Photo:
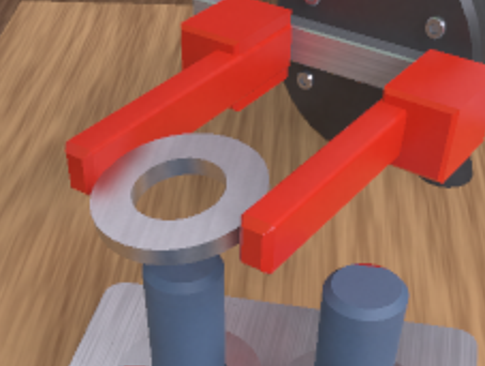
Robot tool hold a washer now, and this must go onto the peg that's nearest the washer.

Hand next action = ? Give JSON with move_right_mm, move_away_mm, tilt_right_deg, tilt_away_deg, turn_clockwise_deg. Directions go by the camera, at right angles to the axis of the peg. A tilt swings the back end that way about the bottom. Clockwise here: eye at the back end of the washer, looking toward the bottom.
{"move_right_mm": -0.6, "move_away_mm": -1.8, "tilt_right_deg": 8, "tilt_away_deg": 3, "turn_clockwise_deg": 0}

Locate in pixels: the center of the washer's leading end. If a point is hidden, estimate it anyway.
[182, 204]

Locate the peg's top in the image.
[182, 260]

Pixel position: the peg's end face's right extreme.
[216, 259]

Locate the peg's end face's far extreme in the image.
[181, 240]

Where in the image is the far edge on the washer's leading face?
[178, 151]

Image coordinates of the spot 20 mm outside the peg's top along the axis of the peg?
[177, 180]

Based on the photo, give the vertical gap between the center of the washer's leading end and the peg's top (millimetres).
13.1 mm

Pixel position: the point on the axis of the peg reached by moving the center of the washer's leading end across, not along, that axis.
[179, 209]

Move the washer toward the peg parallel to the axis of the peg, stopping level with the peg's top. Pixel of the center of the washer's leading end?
[185, 255]
